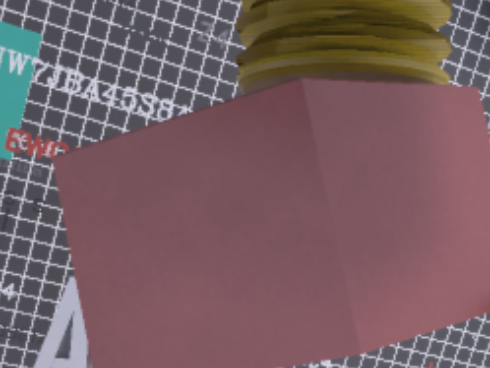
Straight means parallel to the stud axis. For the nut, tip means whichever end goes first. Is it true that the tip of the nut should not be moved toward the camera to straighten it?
No
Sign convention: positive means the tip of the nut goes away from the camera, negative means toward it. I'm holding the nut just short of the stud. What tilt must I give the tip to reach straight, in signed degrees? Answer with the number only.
-5
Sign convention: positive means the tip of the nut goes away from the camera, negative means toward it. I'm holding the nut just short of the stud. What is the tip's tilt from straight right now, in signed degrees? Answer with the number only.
5
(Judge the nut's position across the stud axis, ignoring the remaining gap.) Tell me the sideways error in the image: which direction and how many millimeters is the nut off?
Left, 8 mm
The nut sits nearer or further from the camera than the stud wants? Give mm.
Nearer, 5 mm.
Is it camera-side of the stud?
Yes.
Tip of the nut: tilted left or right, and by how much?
Left by 13°
